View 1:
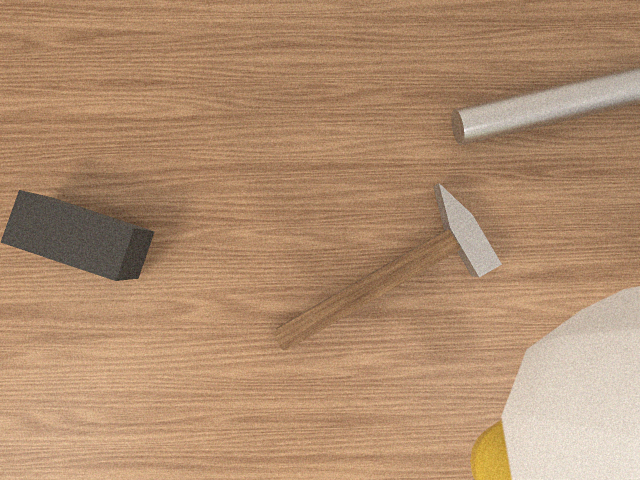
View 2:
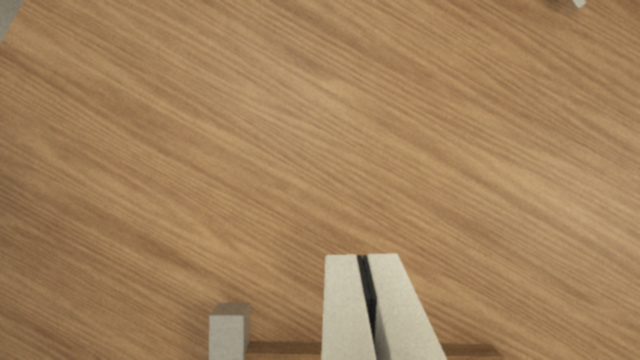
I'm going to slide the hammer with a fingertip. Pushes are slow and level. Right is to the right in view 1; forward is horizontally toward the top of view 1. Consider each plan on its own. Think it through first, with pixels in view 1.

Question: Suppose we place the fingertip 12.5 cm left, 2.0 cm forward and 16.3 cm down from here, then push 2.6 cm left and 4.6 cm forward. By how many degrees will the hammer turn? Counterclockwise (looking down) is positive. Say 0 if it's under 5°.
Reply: Center of mass: [454, 242]
Path: [319, 354] to [290, 303]
Looking along the push, its line passes 15.6 cm left of the center of mass.
Pushing on the left turns it clockwise.
Answer: -17

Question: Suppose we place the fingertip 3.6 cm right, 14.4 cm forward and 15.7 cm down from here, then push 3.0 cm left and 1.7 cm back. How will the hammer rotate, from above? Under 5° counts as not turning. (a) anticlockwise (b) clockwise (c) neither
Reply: Center of mass: [454, 242]
Path: [498, 216] to [465, 235]
The line of the push goes through the center of mass.
That leaves almost no lever to turn it.
Answer: c
